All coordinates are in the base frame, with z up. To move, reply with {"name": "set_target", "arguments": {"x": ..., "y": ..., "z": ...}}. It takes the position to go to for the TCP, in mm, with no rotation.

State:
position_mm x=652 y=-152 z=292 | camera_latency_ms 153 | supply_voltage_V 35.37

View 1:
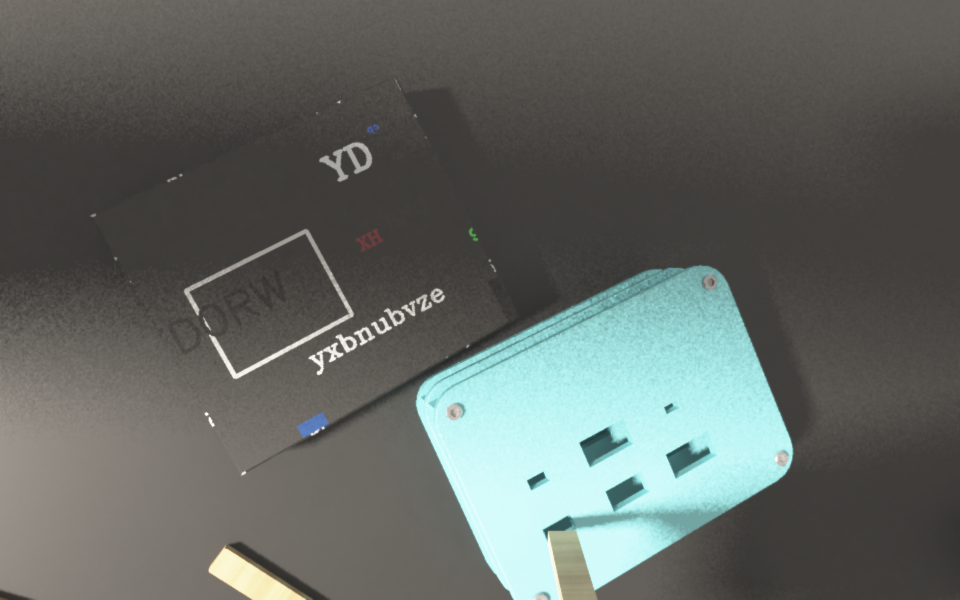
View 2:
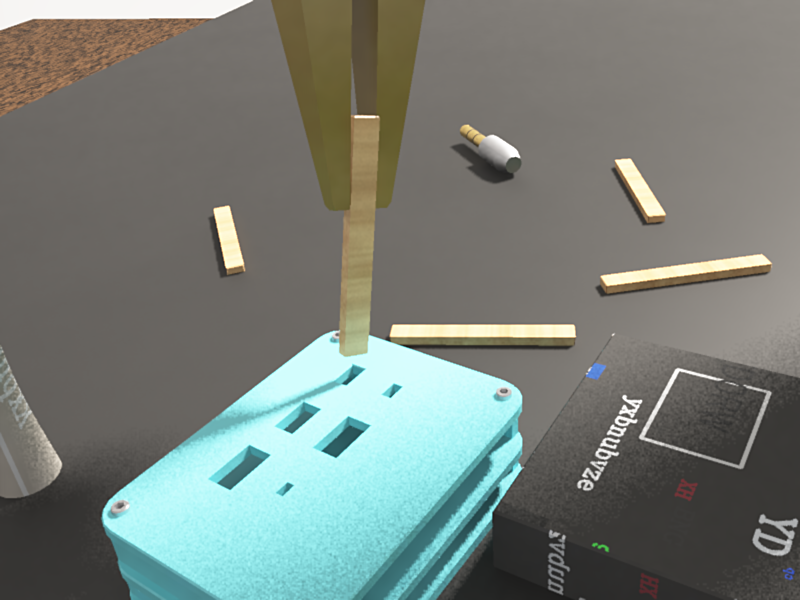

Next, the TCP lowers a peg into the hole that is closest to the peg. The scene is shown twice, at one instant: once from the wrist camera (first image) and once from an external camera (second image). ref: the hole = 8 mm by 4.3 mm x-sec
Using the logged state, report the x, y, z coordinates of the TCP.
x=652 y=-152 z=292
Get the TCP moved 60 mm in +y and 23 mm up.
{"name": "set_target", "arguments": {"x": 652, "y": -92, "z": 315}}
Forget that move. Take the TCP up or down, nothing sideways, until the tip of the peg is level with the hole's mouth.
{"name": "set_target", "arguments": {"x": 652, "y": -152, "z": 286}}
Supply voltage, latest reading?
35.37 V
